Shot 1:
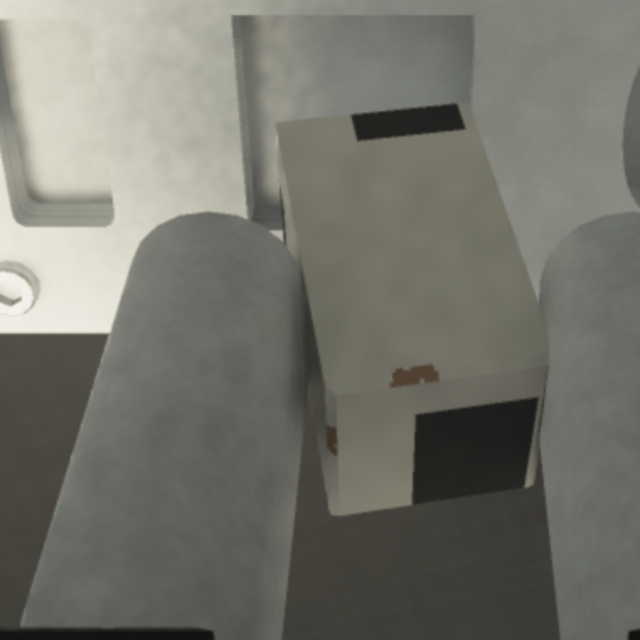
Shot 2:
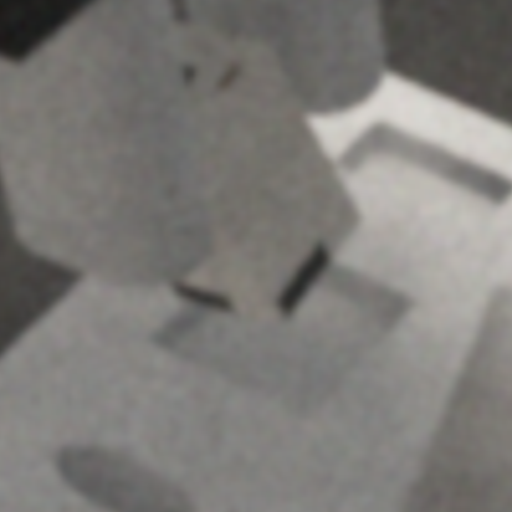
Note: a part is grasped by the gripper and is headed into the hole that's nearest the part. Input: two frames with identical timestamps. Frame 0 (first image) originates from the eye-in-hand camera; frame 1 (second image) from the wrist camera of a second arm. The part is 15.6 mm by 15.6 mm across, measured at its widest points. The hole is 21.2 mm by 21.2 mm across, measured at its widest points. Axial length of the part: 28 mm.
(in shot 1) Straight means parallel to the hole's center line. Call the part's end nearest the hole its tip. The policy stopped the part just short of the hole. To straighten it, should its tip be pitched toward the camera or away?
Its tip should be pitched away from the camera.

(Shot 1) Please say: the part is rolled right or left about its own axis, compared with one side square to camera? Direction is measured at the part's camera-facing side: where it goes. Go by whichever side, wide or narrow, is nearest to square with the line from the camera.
Right

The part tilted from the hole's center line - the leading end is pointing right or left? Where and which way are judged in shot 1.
Left

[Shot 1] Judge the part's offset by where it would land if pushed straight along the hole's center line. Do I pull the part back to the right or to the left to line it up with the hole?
left

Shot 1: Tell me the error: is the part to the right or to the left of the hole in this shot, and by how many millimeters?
To the right, 1.7 millimeters
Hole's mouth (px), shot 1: (356, 128)
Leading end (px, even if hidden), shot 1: (371, 179)
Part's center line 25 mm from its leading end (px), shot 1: (431, 413)
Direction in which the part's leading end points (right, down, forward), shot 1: [-0.20, -0.74, 0.65]
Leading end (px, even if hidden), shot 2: (269, 261)
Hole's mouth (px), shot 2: (284, 320)
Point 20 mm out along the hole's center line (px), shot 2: (276, 187)
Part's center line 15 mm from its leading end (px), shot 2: (212, 164)
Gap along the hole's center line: 10.5 mm
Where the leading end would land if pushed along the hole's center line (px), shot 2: (273, 329)
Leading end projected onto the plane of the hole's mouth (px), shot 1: (375, 129)
